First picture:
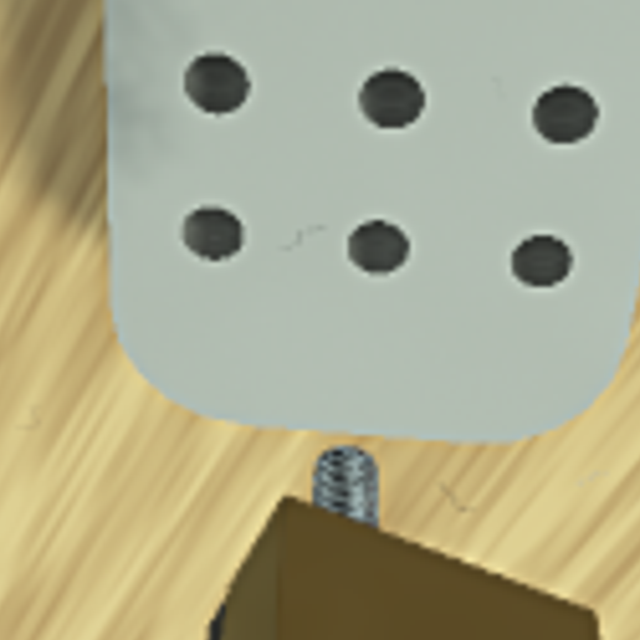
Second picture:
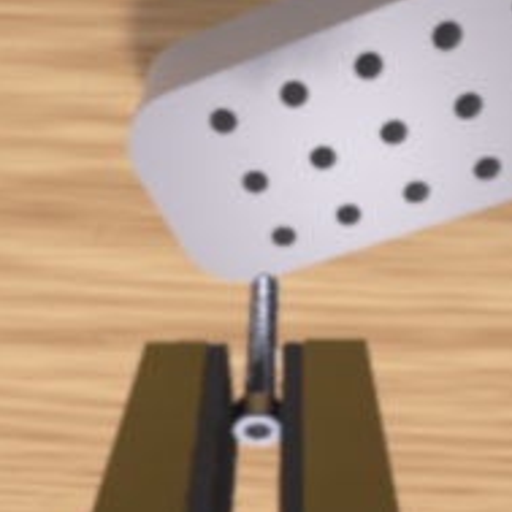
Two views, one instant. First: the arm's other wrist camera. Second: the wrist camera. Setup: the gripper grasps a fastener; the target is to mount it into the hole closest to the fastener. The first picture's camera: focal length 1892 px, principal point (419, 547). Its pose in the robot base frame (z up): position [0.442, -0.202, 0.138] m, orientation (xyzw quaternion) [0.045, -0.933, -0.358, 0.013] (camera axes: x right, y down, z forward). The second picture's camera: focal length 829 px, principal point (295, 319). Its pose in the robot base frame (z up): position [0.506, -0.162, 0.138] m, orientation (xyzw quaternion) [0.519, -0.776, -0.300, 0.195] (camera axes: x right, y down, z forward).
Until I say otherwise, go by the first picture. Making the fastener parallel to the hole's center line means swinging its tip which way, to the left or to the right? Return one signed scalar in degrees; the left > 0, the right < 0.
-2

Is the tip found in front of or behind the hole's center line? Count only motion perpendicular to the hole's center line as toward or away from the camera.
in front

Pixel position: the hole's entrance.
(378, 247)

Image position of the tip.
(345, 468)

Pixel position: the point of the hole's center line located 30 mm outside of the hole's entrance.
(365, 514)

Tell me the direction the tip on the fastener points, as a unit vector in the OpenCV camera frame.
[-0.03, -0.68, 0.73]

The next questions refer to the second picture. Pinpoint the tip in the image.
(265, 283)

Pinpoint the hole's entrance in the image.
(255, 182)

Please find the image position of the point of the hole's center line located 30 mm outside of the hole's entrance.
(245, 298)

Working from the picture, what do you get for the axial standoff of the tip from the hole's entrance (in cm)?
3.01 cm

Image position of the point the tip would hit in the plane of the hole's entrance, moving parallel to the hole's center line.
(271, 167)

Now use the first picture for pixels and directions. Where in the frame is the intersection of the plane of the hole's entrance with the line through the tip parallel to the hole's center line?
(361, 202)

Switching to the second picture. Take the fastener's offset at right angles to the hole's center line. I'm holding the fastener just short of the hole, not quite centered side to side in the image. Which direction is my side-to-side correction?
Leftward.

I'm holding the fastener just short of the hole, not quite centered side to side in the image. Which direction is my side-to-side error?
Rightward.
